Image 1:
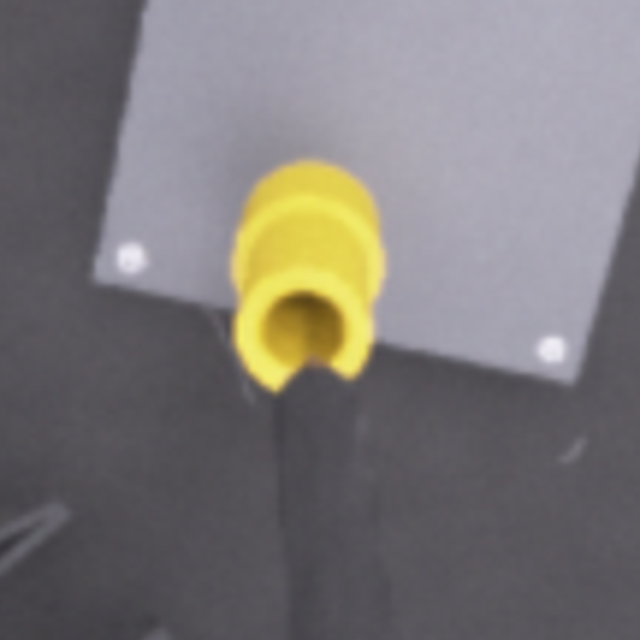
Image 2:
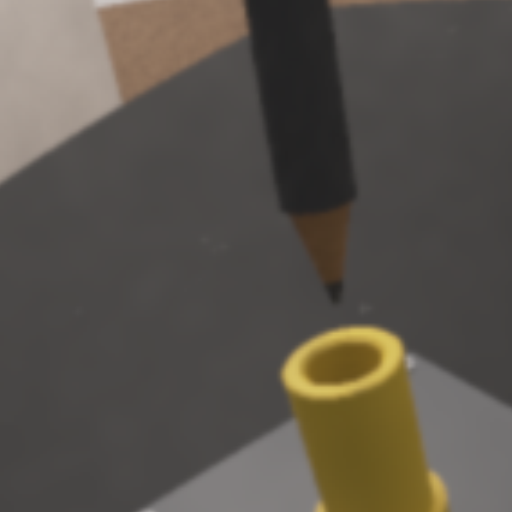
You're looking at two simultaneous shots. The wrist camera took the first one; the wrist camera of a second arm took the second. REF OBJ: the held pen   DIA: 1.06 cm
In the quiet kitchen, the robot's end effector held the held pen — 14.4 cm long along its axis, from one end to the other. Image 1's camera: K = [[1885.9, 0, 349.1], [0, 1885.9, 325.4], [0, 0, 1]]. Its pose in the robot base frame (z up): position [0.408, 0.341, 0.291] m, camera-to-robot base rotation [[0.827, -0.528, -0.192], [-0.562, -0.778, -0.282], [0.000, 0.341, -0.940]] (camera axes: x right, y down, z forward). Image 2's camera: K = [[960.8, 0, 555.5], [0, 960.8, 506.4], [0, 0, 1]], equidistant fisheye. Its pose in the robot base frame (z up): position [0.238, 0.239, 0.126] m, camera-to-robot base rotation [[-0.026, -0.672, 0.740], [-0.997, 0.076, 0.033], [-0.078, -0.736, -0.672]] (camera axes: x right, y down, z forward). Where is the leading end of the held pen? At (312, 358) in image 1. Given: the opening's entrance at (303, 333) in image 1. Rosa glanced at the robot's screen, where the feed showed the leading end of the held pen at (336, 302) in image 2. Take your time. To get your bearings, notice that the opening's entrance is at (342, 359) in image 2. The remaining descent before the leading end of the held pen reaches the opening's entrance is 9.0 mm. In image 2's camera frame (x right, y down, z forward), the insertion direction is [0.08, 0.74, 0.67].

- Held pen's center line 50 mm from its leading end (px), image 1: (330, 528)
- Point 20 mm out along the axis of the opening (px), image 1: (299, 389)
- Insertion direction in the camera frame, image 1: [0.00, -0.34, 0.94]
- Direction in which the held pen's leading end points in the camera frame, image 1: [-0.06, -0.34, 0.94]
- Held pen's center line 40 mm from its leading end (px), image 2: (290, 23)
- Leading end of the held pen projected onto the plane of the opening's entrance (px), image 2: (349, 355)
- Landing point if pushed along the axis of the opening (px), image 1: (313, 334)
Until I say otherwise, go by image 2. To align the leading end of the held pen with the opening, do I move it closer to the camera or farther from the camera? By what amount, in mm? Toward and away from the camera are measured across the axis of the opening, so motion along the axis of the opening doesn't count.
Closer, 0.8 mm
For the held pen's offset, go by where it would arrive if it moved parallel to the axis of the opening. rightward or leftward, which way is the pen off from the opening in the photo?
rightward
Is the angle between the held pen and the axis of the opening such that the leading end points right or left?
Left
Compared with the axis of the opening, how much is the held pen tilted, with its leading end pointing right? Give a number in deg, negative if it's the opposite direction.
-2
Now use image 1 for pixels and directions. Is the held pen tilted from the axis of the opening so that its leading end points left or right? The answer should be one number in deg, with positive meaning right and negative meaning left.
-3
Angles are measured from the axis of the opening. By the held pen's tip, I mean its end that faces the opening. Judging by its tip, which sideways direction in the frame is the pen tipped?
Left
